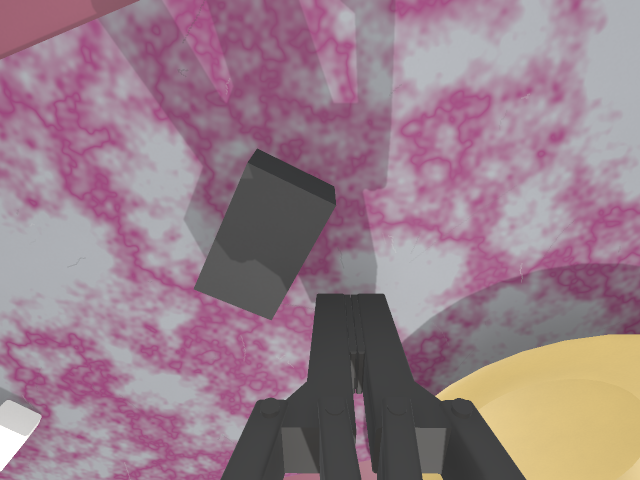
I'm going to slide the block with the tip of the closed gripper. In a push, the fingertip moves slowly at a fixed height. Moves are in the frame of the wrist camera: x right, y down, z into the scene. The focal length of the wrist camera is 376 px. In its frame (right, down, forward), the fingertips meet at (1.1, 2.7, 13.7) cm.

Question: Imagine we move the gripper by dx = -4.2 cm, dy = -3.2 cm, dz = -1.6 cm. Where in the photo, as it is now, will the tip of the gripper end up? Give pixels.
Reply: (223, 221)

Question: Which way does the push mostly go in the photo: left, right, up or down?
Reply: left

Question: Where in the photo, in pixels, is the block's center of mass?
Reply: (264, 237)

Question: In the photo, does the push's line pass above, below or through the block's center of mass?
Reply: Below it

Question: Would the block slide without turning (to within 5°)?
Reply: No

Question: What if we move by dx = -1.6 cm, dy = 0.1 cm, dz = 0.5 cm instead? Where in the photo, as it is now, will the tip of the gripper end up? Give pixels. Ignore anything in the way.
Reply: (306, 312)

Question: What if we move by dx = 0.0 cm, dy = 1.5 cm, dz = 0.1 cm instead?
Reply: (349, 351)
